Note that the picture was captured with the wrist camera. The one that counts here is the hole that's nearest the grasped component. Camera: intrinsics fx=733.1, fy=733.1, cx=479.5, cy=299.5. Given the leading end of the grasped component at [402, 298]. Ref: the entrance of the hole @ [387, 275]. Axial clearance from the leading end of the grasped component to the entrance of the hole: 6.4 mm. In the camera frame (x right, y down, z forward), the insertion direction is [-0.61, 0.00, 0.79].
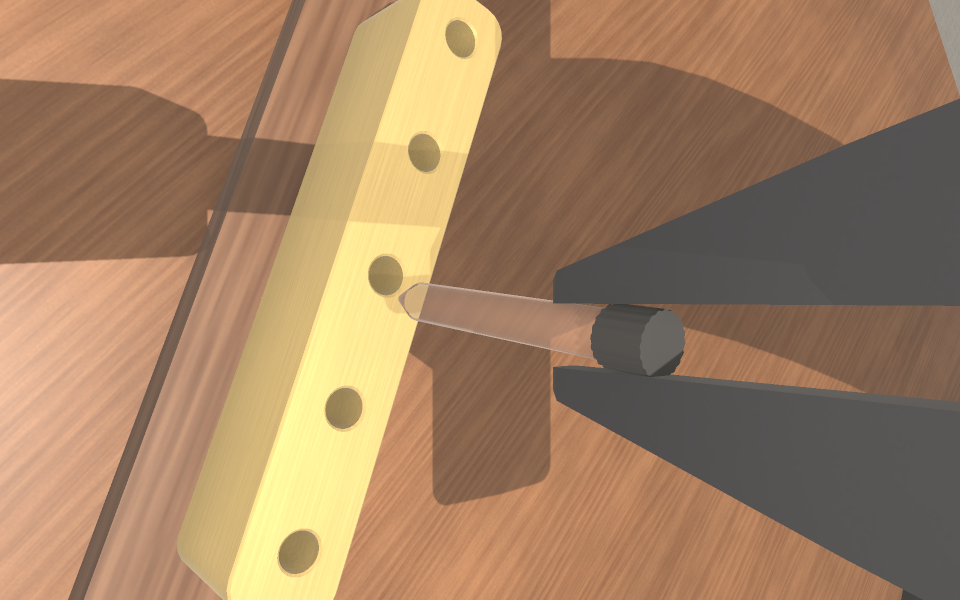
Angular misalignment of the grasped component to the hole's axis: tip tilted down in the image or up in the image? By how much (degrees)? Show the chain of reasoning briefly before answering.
Tip at [402, 298]
50 mm back along its center line: [553, 325]
If it were straight, that would be at [553, 298]
The difference has a component of 27.0 px down in the image
At about 5.69 px/mm, that's 27.0 / 5.69 = 4.7 mm
Its rear end leans asin(4.7 / 50) = 5° that way, so its tip points up in the image
Final answer: up, 5 degrees
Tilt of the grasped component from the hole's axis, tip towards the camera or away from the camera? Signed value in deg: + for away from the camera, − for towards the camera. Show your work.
If it were straight, the grasped component would be seen about 32° from end-on
It's seen about 32° from end-on
Its rear end leans 32 - 32 = 0°
Final answer: 0
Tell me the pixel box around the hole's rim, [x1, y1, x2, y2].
[370, 255, 404, 295]
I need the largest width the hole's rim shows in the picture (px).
39 px
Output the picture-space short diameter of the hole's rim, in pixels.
34 px
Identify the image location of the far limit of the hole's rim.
[404, 275]
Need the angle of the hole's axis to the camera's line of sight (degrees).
31 degrees
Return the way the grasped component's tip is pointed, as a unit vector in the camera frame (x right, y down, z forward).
[-0.61, -0.09, 0.78]
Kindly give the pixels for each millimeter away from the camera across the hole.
3.7
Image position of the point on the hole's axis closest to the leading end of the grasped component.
[401, 274]
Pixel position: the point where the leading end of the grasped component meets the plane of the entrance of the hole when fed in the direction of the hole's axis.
[388, 298]
